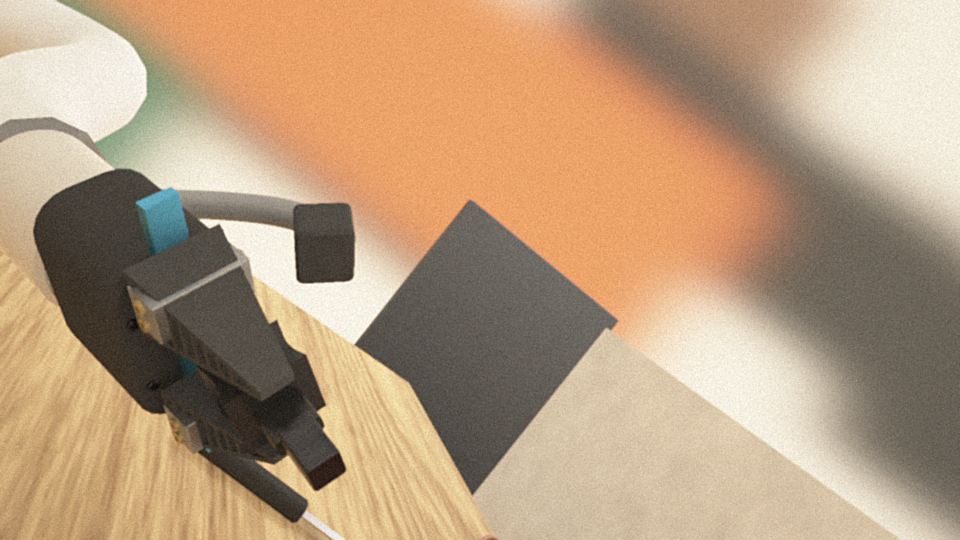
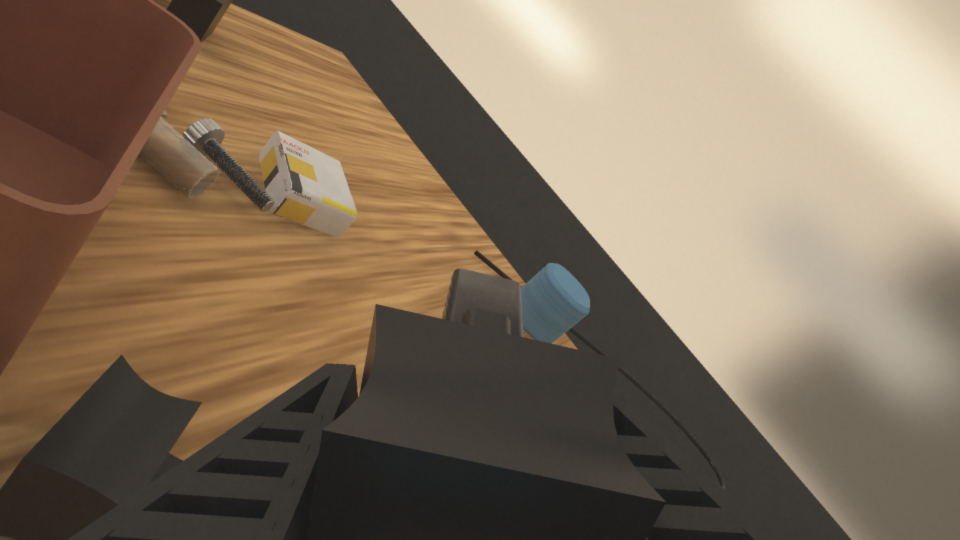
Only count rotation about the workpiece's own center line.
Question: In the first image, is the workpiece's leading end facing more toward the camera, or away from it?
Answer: toward
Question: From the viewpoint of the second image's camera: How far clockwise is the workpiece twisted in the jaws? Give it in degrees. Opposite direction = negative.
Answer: 9
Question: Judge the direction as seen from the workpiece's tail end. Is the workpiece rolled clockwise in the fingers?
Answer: yes
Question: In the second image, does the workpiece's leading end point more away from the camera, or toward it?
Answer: away
